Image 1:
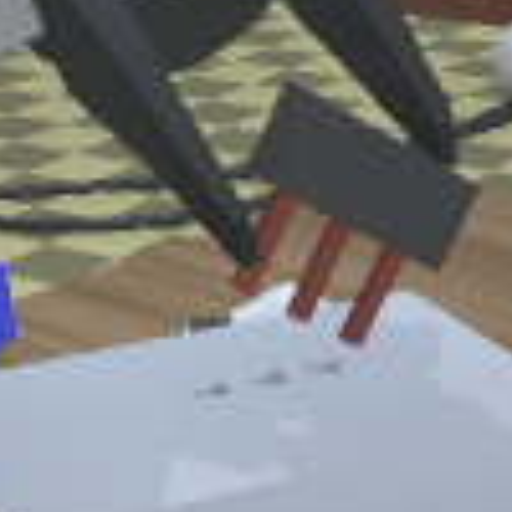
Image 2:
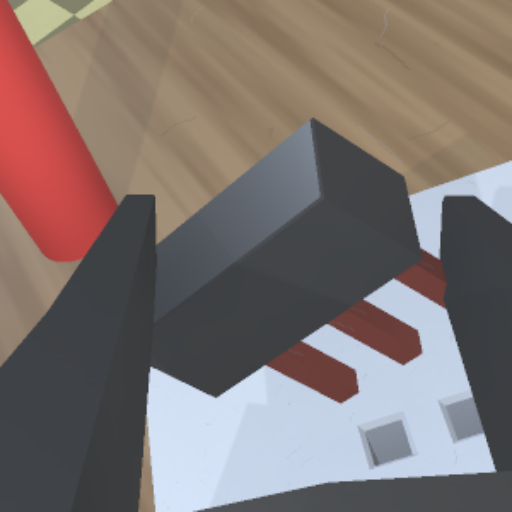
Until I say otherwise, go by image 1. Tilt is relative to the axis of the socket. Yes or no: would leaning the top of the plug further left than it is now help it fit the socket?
yes
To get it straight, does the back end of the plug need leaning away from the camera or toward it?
Toward the camera
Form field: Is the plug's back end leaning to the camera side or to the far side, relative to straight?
The back end leans 12° to the far side.
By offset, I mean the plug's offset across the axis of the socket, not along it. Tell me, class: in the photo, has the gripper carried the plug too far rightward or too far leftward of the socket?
It has carried it too far rightward.
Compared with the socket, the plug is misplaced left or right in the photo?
Right
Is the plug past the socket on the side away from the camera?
No
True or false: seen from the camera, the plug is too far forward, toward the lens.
True
